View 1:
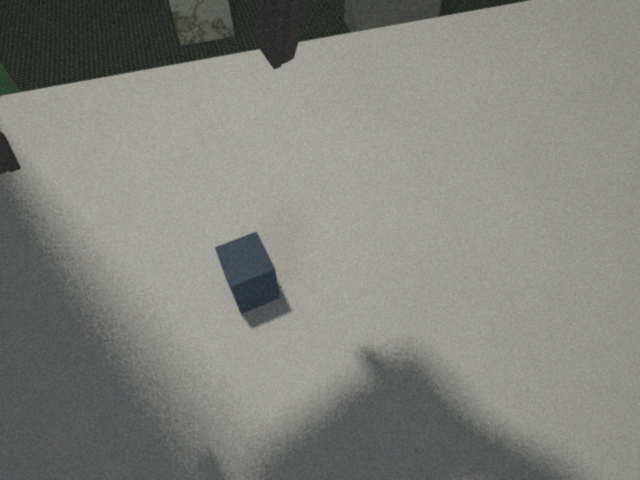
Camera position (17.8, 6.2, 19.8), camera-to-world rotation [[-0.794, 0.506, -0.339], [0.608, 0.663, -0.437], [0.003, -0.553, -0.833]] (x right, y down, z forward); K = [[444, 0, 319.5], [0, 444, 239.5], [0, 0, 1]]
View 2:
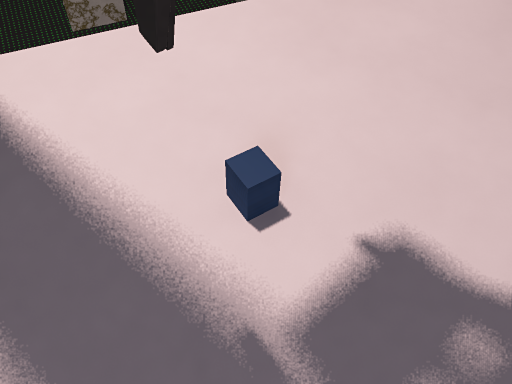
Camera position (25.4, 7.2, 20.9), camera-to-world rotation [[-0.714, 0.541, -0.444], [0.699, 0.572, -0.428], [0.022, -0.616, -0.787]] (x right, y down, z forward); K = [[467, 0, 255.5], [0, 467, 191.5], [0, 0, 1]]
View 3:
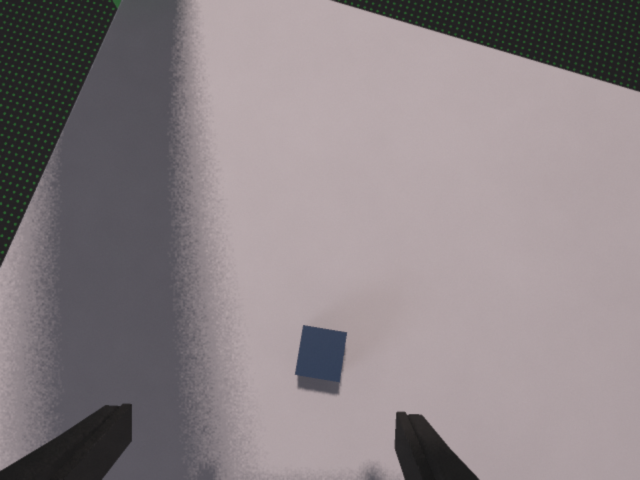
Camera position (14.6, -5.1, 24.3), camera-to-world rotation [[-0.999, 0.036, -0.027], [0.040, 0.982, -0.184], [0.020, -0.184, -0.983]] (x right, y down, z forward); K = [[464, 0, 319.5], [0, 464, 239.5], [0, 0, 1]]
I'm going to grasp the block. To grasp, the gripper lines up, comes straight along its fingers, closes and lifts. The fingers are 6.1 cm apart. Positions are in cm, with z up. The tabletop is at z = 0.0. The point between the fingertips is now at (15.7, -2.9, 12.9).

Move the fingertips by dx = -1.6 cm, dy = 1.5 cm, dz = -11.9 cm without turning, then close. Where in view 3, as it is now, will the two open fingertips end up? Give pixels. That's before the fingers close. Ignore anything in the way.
(259, 403) and (386, 407)

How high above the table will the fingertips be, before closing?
1.0 cm

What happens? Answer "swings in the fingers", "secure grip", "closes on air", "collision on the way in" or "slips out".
closes on air

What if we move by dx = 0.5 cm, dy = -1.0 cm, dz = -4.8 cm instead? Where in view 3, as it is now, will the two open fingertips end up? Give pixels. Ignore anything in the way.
(173, 363) and (353, 368)

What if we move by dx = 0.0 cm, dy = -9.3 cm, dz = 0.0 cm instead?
(144, 58) and (370, 67)

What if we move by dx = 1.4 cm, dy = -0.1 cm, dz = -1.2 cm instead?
(96, 412) and (332, 419)

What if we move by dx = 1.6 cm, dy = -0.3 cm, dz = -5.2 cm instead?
(142, 385) and (320, 390)

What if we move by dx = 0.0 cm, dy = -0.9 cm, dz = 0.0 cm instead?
(134, 382) and (392, 390)

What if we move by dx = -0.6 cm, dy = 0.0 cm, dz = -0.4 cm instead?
(165, 417) and (417, 424)
